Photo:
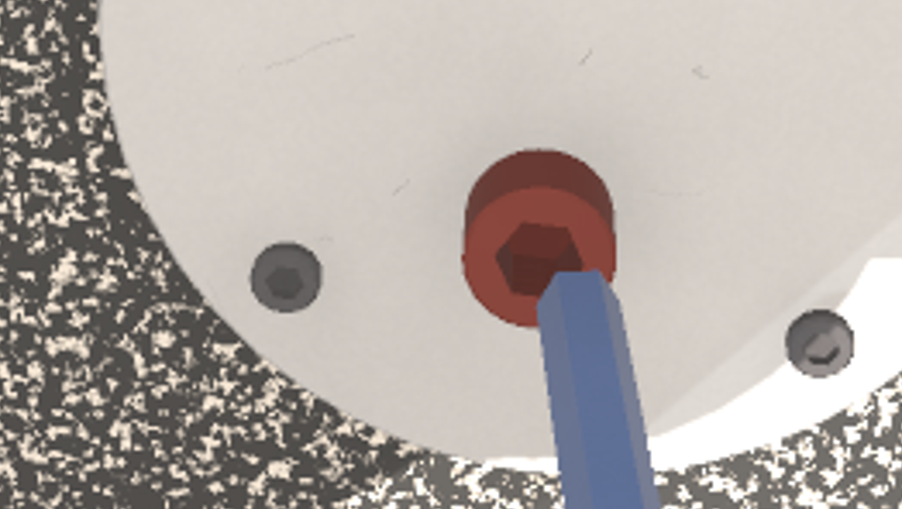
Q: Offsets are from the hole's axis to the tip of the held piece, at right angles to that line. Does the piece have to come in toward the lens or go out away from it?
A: in
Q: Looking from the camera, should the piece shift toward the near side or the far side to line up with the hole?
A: Near side
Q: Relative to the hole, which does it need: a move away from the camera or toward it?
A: toward
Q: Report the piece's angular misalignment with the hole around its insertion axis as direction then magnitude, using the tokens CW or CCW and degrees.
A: CCW 9.0
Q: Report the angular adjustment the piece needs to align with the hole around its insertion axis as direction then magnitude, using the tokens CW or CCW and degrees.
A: CW 9.0
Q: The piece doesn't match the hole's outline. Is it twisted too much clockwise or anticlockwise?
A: anticlockwise
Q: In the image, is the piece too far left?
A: No
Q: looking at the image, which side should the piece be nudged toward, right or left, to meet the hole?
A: left
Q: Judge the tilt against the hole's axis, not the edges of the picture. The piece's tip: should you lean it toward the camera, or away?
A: away
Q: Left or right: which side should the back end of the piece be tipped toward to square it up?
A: Left
